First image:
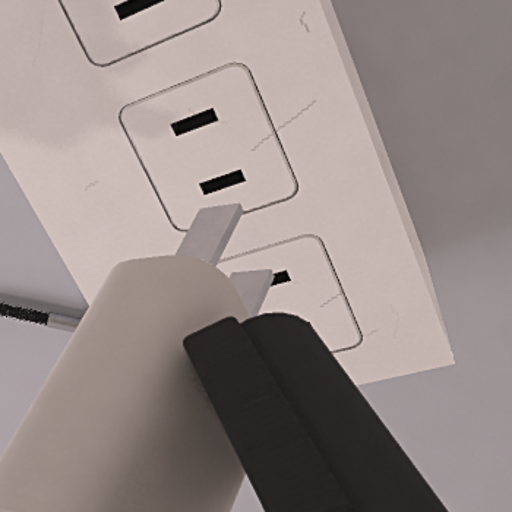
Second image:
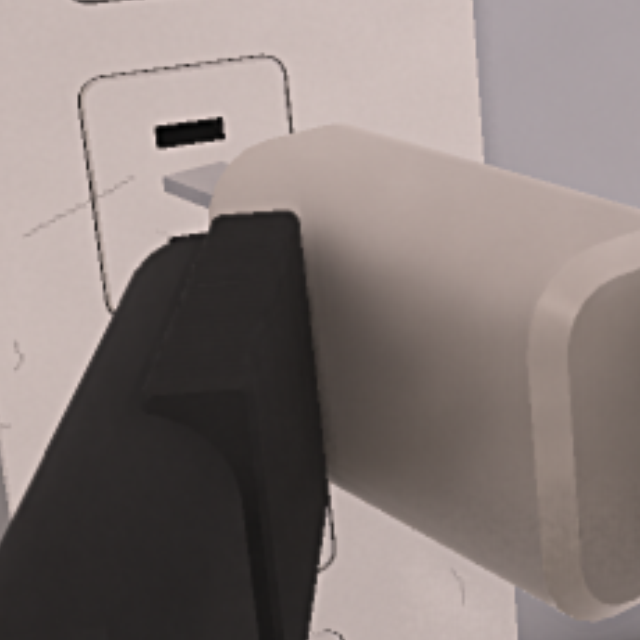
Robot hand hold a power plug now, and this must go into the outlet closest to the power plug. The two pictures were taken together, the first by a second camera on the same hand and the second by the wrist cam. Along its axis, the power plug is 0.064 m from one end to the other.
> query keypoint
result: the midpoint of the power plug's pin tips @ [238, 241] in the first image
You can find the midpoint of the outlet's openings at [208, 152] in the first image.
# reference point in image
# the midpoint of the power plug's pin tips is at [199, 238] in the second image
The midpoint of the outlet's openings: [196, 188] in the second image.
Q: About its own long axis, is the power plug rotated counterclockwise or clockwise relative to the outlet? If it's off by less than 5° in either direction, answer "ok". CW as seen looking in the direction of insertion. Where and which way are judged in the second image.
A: ok
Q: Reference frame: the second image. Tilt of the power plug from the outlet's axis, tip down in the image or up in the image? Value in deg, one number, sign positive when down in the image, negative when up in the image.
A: 1.4
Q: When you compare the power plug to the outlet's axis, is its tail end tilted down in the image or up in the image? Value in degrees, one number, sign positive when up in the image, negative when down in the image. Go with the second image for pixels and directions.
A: 1.4
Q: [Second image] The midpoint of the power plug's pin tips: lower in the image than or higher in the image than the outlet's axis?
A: higher
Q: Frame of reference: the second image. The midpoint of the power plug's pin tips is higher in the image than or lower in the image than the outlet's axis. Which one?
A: higher
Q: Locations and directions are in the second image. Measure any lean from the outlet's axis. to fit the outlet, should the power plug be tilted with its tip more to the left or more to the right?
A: right
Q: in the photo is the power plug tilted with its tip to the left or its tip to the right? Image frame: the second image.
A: left
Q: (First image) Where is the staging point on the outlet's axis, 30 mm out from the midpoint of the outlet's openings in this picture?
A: [206, 252]
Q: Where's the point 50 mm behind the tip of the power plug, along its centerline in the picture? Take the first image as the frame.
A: [109, 503]
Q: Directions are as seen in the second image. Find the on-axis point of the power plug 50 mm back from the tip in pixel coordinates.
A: [526, 375]
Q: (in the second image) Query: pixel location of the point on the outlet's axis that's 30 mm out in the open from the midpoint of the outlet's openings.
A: [250, 271]
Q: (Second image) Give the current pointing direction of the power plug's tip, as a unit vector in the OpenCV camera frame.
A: [-0.66, -0.18, 0.73]
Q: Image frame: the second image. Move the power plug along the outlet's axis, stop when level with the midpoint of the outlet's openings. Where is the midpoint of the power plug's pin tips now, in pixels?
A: [158, 171]
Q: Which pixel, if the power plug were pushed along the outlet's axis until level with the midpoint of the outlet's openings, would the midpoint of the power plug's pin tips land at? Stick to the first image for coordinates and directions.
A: [235, 157]
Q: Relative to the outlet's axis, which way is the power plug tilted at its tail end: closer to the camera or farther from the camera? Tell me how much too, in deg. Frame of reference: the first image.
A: farther, 7.3°
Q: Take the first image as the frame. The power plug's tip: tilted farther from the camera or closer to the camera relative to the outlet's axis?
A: closer
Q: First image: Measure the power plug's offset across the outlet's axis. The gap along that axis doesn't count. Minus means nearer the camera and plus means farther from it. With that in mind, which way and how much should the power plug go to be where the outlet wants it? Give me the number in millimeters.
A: -1 mm
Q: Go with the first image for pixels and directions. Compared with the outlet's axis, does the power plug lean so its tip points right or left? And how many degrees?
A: right, 17.9°
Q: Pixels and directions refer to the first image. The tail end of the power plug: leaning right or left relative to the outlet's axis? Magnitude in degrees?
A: left, 17.9°
